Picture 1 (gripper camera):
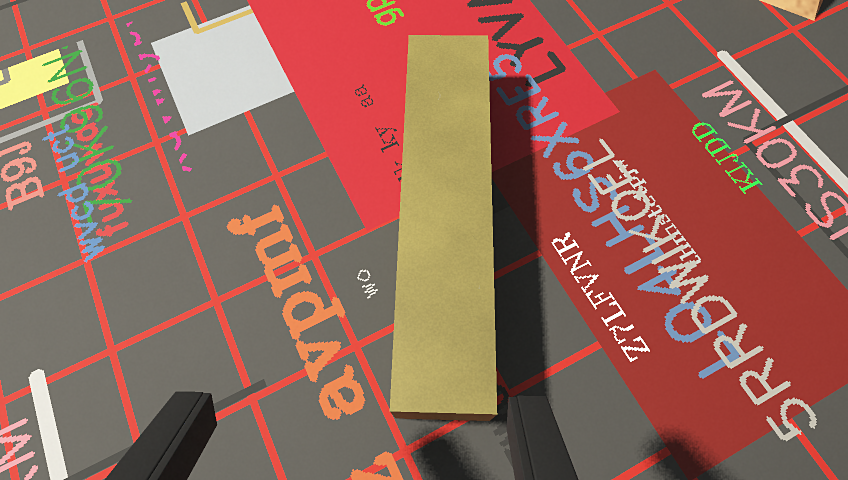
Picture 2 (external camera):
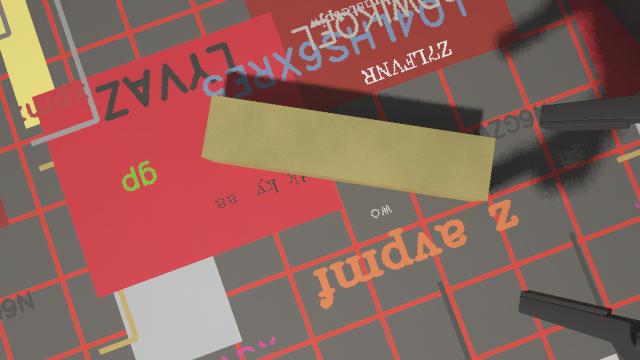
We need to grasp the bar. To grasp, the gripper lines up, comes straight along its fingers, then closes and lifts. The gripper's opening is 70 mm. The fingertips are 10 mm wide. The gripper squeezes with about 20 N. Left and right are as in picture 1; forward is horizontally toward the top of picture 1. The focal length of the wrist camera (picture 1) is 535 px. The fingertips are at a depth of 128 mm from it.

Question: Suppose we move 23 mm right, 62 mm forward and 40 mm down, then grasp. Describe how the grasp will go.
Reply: It slips out as the fingers close.

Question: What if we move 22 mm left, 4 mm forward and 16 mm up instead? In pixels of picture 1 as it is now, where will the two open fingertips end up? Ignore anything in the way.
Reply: (89, 380) and (413, 384)

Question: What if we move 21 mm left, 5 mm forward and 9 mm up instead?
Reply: (115, 380) and (419, 383)

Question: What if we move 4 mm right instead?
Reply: (232, 408) and (524, 412)

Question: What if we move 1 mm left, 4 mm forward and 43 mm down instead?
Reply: (264, 407) and (485, 410)
